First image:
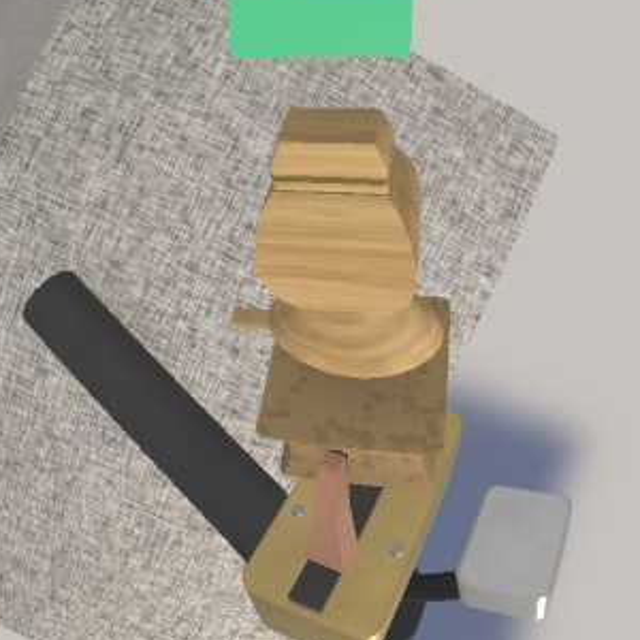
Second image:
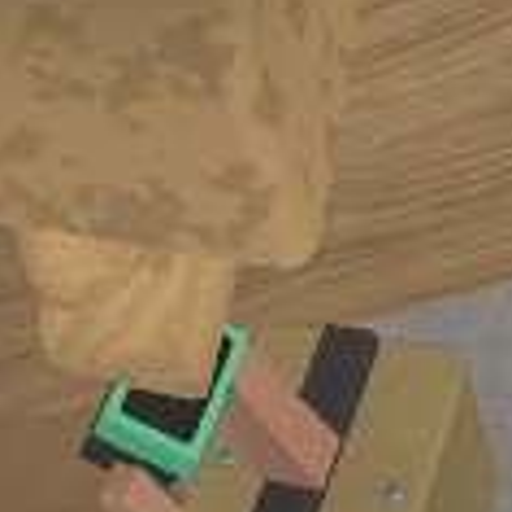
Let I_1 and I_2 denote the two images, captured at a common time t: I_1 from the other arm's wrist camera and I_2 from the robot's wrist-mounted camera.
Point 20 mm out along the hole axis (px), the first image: (324, 181)
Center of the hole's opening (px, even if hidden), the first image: (322, 46)
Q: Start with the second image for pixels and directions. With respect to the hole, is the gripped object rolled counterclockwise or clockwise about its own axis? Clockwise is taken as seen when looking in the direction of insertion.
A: Counterclockwise
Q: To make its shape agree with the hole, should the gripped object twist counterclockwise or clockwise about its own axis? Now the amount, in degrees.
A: 9 degrees clockwise
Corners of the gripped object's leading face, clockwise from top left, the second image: (156, 290), (217, 301), (194, 395), (132, 383)
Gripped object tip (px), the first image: (329, 124)
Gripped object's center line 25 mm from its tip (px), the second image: (152, 257)
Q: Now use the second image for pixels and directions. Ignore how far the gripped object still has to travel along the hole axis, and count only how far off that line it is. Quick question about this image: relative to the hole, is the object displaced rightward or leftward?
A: It's displaced leftward.
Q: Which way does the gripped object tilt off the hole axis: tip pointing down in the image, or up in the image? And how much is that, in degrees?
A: 4 degrees down
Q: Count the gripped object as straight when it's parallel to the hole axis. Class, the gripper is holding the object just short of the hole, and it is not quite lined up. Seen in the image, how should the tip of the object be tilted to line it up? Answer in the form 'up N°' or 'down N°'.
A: up 4°
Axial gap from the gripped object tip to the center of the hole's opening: 12.2 mm
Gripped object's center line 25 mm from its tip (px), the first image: (343, 236)
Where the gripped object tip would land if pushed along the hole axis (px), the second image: (155, 370)
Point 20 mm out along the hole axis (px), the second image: (214, 327)
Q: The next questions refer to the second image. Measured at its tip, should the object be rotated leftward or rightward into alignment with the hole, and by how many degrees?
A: Leftward, 19°
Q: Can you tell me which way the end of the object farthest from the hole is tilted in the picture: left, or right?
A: Left
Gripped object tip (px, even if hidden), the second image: (175, 342)
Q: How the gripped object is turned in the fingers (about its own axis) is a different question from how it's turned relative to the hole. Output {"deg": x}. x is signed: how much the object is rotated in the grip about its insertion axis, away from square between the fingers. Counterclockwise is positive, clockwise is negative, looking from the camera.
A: {"deg": -16}
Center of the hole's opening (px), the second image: (177, 375)
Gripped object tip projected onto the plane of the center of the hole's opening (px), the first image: (329, 42)
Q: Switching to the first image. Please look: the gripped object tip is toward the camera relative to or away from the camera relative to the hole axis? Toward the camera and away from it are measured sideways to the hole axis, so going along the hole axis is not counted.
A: Away
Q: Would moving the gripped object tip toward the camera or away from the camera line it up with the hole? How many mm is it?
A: 3.2 mm toward
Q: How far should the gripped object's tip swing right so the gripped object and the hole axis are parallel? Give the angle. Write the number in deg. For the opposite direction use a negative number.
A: 5
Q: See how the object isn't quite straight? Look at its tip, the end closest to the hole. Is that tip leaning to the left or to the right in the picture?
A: Left
